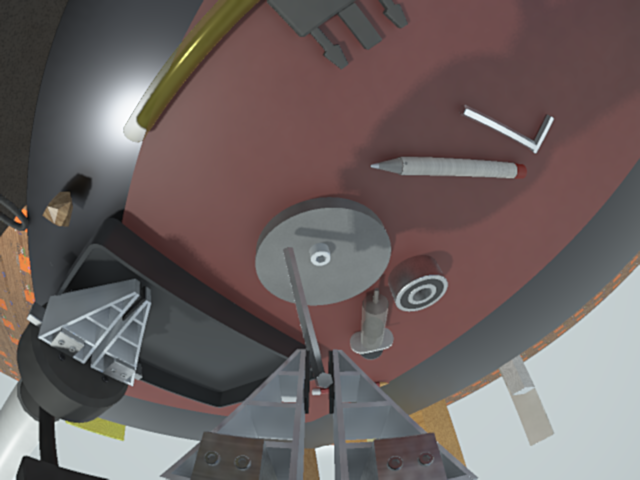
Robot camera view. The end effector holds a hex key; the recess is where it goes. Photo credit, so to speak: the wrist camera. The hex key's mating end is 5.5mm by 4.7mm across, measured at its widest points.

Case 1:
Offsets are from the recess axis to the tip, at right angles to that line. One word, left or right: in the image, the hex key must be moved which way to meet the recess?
right
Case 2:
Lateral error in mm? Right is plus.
-15.2 mm
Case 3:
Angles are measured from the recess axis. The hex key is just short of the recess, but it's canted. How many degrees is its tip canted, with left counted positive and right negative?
+6°
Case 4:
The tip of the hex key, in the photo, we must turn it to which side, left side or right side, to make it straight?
right
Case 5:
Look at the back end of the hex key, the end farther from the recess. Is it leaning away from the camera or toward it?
Away
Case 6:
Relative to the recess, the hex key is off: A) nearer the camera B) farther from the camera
A
